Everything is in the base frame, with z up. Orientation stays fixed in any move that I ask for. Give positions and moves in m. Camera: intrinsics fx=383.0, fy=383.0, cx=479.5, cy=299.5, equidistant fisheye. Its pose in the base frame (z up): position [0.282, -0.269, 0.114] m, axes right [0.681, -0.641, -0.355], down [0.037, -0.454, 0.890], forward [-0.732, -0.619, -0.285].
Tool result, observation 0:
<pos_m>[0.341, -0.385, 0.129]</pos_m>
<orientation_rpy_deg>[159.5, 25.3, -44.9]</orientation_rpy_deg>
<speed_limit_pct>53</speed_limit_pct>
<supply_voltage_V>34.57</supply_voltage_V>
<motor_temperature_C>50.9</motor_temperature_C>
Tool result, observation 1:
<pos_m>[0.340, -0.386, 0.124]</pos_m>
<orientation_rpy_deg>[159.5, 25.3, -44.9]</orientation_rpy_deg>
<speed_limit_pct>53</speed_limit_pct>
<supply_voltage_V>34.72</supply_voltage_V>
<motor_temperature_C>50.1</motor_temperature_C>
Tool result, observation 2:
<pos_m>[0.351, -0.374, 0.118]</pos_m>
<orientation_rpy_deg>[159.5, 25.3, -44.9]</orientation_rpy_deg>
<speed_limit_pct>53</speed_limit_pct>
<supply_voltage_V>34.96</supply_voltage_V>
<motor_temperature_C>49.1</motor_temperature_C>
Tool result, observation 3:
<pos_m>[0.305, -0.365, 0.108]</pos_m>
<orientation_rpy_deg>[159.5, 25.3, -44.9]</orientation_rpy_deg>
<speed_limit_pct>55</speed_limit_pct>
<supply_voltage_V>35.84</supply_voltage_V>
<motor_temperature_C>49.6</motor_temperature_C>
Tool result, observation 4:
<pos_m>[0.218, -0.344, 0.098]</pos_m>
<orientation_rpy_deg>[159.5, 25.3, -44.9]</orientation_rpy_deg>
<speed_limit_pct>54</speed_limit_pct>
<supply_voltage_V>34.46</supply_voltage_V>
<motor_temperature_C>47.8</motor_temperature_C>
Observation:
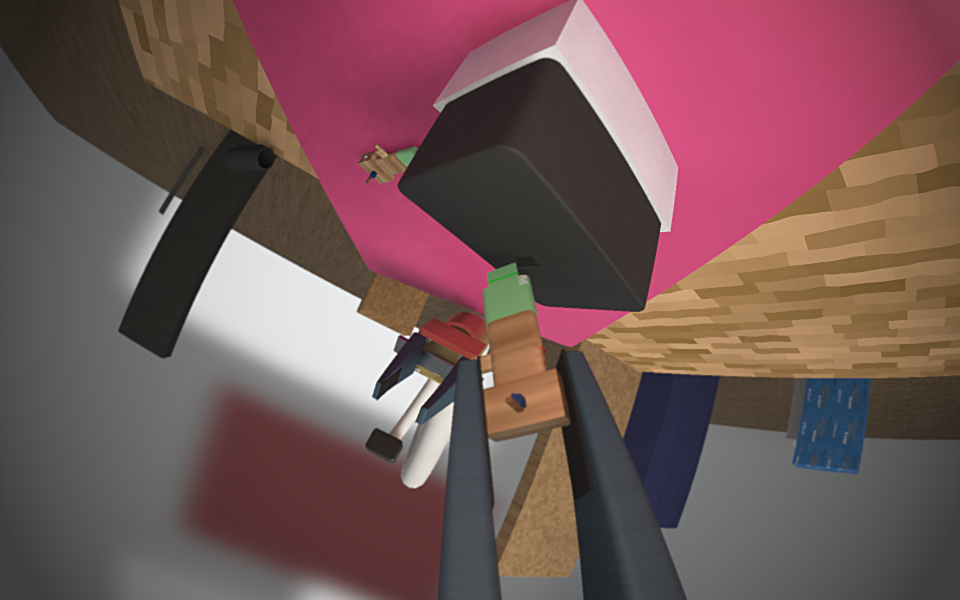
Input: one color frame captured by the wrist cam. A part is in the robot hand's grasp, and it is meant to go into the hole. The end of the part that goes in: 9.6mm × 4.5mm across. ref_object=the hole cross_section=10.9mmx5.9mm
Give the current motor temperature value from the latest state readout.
47.8 C
